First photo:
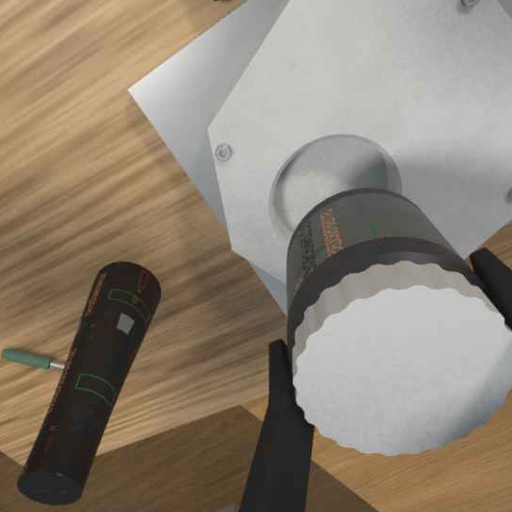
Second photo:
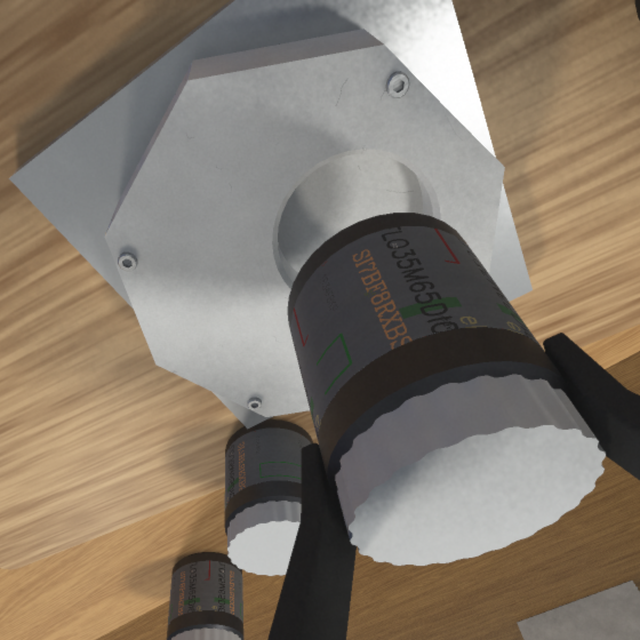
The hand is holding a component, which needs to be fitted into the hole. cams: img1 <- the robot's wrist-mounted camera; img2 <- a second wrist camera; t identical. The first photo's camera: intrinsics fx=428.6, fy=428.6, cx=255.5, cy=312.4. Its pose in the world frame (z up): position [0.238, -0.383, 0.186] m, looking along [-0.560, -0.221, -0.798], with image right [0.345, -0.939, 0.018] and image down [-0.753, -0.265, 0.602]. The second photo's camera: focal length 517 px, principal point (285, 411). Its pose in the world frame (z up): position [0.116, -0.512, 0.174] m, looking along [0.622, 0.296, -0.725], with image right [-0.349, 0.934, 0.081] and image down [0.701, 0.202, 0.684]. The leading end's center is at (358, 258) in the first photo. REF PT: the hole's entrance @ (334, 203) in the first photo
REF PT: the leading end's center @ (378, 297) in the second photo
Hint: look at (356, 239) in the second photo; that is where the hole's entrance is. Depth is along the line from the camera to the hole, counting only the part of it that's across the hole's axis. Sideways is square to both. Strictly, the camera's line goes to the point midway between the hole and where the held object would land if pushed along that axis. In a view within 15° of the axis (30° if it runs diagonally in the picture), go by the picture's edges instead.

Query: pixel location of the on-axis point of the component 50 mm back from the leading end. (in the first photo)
(385, 333)
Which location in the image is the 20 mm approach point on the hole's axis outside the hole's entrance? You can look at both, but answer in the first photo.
(342, 222)
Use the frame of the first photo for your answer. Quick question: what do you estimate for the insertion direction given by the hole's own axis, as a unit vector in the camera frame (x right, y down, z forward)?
[-0.02, -0.60, 0.80]
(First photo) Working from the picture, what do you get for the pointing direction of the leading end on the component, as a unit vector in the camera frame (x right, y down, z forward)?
[0.06, -0.52, 0.85]
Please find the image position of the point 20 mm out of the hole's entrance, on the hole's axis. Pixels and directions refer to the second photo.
(367, 266)
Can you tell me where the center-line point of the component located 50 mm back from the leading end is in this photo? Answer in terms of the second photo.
(438, 430)
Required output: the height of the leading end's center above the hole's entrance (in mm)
44.6 mm
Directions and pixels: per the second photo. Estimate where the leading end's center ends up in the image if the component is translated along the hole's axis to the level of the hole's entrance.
(351, 231)
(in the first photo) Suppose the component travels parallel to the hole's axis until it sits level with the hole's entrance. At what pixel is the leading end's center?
(338, 209)
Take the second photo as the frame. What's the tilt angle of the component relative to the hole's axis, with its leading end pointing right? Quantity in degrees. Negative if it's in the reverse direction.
-1
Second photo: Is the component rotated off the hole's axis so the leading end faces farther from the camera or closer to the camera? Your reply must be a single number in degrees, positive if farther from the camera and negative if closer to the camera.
-7
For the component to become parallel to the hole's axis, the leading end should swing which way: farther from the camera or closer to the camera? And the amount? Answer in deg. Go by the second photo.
Farther, 7 degrees
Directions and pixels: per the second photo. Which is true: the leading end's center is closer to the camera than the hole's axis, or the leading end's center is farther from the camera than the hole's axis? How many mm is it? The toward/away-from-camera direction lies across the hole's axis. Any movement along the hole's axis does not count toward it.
Closer, 3.7 mm
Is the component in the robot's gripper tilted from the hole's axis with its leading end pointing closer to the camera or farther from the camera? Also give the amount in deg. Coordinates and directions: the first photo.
Farther, 7 degrees
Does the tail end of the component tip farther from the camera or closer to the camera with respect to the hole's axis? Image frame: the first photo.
Closer
